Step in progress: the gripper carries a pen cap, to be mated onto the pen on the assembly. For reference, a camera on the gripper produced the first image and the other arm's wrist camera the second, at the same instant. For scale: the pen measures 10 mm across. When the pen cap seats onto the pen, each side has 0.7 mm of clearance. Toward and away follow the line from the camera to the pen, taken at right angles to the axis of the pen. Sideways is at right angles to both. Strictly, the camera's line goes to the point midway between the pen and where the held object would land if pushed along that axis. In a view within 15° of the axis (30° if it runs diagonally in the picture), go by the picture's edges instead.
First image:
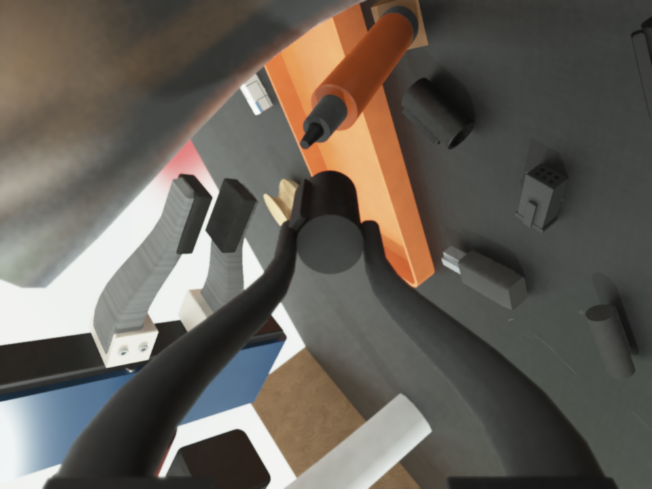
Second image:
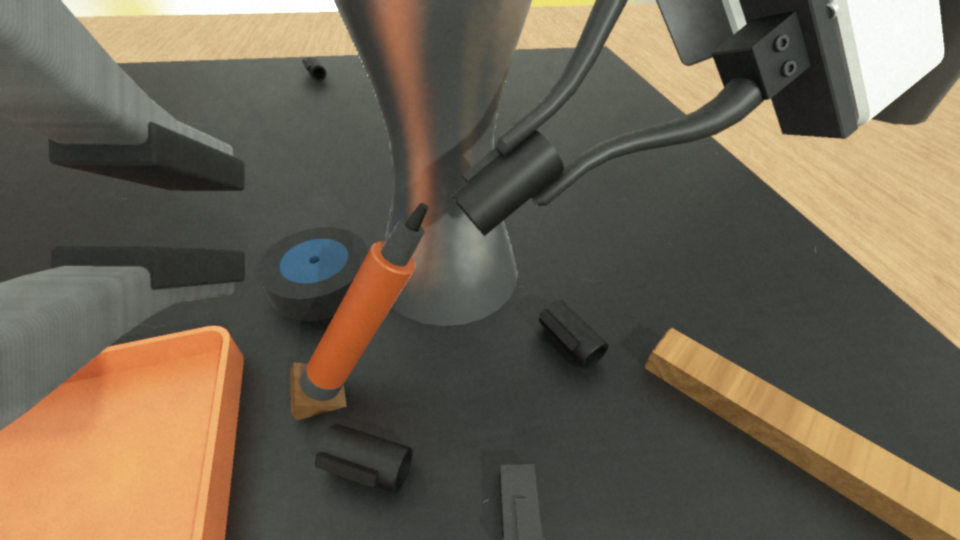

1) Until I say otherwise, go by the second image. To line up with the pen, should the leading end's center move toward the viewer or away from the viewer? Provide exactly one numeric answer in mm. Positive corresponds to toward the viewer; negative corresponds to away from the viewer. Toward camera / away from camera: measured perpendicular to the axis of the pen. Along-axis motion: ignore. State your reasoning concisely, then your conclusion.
The second image: leading end at (467, 216), pen at (424, 205)
The first image: leading end at (330, 195), pen at (304, 145)
Let g be the gap along the axis, d the offset away from the second image's camera, and s the offset to the right in the second image
s ≈ 12.7 mm
In the second image it looks 3.9 mm out along the axis: 0.91 g + 0.41 d - 0.02 s = 3.9
In the first image it looks 6.2 mm out along the axis: 0.68 g - 0.67 d - 0.3 s = 6.2
Solving: g = 7.8 mm, d = -7.1 mm
Answer: -7.1
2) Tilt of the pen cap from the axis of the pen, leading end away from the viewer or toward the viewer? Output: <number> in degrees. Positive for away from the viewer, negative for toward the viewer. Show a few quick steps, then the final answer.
If it were straight, the pen cap would be seen about 68° from end-on
It's seen about 92° from end-on
Its tail end leans 92 - 68 = 24° away from the viewer, so its leading end points toward the viewer
Answer: -24
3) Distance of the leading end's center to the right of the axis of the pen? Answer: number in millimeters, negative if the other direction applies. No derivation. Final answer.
12.7
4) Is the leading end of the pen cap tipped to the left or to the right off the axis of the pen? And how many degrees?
left, 18°
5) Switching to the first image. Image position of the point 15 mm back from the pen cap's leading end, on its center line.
(330, 217)
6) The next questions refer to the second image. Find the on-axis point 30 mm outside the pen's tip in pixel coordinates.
(473, 120)
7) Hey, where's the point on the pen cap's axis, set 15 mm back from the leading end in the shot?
(507, 183)
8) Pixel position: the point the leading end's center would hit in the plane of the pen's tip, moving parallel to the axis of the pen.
(454, 236)
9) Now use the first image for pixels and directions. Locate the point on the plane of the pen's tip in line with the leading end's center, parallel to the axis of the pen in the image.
(340, 179)
